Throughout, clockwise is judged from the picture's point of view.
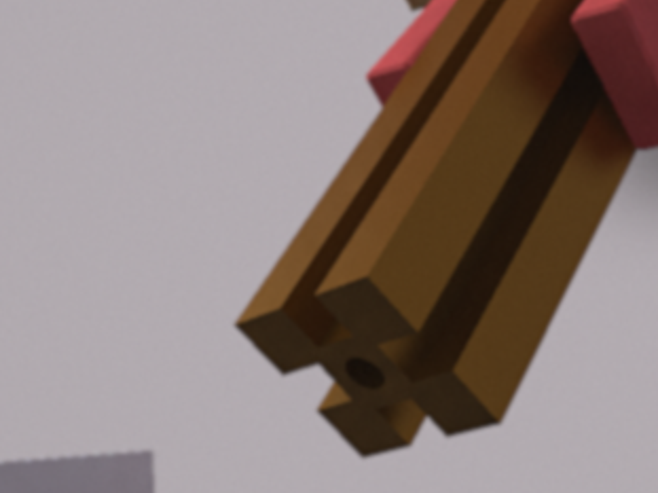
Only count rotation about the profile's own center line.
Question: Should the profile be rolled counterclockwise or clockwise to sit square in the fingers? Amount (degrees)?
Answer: clockwise, 9.0°

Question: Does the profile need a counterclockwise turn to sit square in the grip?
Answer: no
